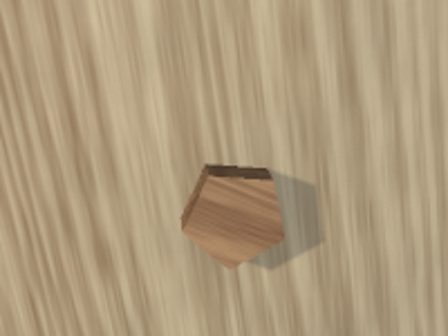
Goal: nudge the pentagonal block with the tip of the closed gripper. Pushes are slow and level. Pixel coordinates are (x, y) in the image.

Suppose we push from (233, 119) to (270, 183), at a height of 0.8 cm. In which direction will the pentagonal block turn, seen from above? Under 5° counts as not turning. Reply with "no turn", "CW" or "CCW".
CW
